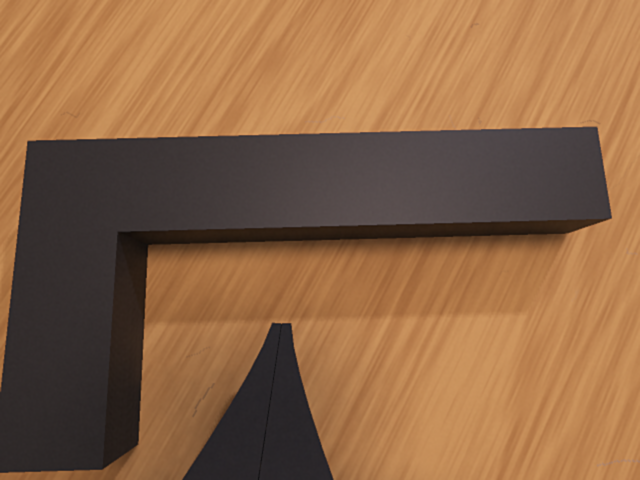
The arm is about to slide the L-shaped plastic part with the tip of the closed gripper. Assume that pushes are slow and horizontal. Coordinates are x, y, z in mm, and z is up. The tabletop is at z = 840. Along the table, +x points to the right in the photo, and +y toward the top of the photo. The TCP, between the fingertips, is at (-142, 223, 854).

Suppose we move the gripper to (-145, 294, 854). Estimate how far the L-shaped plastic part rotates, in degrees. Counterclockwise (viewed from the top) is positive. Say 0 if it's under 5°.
15

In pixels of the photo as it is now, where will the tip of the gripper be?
(275, 99)

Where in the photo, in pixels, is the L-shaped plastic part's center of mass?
(255, 229)

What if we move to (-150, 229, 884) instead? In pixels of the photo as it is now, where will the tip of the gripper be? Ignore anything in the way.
(233, 314)

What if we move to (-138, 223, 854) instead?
(297, 337)
